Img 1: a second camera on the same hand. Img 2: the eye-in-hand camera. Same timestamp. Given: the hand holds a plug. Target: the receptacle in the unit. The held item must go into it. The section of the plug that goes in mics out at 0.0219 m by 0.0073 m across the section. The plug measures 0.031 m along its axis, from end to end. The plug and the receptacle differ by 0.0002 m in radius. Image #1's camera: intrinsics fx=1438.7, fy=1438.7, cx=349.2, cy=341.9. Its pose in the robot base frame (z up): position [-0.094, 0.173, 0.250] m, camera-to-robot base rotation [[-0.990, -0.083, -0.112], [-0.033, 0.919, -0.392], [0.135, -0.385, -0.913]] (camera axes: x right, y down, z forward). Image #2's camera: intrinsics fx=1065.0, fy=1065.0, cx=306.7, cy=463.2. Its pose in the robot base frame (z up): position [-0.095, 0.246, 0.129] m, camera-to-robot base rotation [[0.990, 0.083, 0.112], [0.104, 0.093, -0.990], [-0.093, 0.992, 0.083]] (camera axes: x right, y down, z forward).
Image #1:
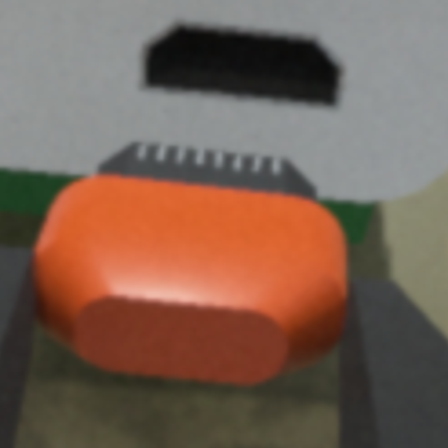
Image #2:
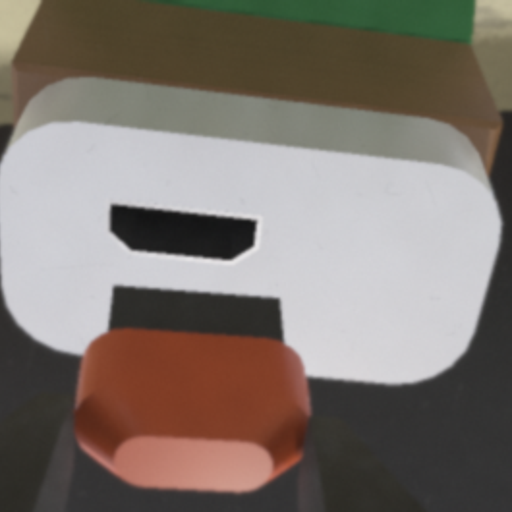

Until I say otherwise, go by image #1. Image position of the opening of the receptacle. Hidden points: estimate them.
[243, 64]

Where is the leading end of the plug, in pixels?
[208, 182]

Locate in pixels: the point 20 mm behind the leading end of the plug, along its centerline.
[191, 277]

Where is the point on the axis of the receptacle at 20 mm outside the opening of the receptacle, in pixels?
[241, 133]

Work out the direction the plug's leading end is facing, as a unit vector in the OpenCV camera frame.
[-0.01, -0.52, 0.85]

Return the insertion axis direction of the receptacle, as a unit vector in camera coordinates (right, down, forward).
[-0.05, -0.52, 0.85]

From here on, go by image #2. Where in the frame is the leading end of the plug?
[195, 313]

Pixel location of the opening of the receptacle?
[182, 234]

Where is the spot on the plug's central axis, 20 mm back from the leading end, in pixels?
[194, 405]

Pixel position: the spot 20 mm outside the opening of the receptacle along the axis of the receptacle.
[174, 304]

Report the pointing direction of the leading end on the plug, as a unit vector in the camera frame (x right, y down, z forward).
[-0.07, -0.66, 0.75]

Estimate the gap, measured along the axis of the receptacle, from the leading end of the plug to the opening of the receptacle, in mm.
26.3

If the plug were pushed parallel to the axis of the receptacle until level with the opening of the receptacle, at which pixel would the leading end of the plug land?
[204, 219]

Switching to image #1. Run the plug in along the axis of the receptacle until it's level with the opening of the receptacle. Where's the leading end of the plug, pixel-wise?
[215, 85]

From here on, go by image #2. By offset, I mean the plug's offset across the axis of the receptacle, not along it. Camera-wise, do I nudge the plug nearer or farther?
farther

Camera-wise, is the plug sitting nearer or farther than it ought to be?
nearer

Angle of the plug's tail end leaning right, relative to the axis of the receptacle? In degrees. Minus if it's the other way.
+2

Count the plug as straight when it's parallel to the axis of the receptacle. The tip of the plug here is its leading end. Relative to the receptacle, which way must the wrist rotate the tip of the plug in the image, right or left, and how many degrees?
Right, 2 degrees
